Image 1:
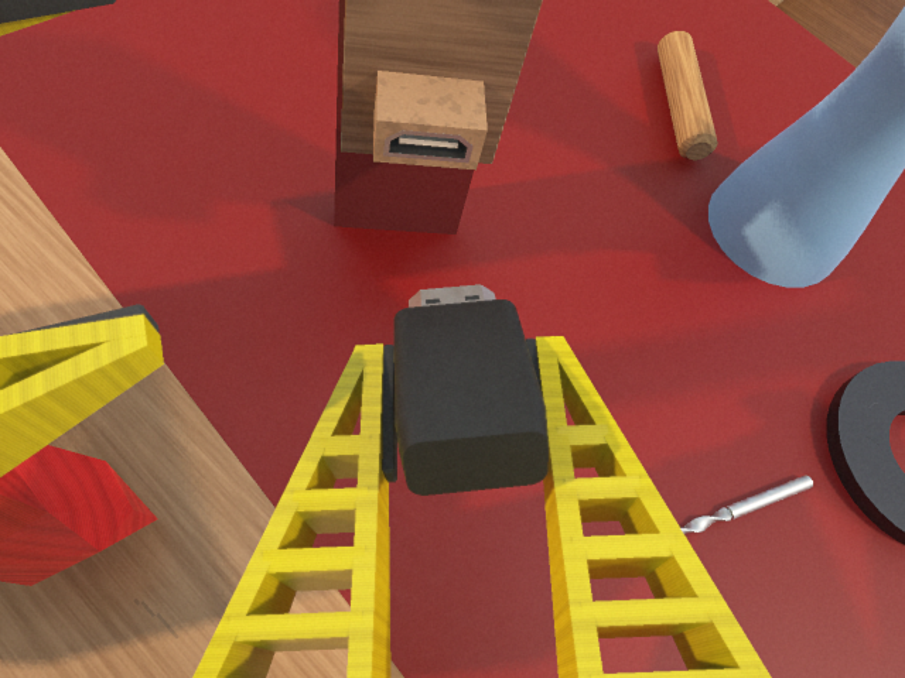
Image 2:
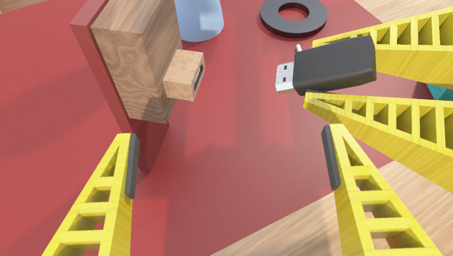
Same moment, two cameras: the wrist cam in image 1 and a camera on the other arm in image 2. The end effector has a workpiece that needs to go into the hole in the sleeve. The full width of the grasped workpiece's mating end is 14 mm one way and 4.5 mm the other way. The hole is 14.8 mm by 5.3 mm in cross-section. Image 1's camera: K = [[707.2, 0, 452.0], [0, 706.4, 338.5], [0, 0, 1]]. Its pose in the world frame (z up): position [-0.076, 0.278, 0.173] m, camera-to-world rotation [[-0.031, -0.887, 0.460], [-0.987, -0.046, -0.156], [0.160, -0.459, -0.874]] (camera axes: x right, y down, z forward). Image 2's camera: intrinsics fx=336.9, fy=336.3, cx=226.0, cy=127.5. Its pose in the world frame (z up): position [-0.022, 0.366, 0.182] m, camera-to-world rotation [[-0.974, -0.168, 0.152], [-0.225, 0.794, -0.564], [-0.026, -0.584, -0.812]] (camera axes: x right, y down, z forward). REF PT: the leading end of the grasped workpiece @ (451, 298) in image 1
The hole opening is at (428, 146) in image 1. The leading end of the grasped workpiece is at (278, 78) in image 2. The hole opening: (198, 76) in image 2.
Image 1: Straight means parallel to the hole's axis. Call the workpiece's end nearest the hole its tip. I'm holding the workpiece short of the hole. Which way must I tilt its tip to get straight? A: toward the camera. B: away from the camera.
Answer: A
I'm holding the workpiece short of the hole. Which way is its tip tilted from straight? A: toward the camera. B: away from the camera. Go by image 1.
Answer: B
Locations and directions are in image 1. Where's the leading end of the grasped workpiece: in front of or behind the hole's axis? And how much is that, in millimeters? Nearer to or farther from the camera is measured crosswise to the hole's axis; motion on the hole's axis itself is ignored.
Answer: in front, 3.2 mm
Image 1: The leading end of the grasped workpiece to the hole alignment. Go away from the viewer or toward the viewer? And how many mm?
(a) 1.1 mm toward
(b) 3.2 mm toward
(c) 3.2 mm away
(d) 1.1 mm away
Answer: c
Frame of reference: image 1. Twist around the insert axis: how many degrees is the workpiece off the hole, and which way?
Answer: 11°, counterclockwise
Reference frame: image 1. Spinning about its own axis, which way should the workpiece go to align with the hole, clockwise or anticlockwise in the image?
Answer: It should go clockwise.
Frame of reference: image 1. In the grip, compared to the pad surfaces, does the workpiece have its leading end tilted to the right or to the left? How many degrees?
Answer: left, 4°
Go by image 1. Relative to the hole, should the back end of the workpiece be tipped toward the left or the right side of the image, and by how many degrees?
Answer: Toward the left side, 3 degrees
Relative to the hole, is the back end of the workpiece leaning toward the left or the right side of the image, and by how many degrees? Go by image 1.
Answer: Toward the right side, 3 degrees
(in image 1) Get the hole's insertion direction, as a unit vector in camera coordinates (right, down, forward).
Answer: [-0.04, -0.89, 0.46]
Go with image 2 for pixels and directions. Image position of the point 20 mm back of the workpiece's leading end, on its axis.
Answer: (323, 68)
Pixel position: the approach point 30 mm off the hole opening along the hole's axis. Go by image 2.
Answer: (263, 86)
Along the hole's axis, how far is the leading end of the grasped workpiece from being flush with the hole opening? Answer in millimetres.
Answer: 35.7 mm
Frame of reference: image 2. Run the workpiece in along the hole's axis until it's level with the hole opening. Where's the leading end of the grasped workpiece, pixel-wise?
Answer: (199, 67)
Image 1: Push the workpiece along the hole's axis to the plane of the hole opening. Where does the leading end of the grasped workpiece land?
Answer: (444, 133)
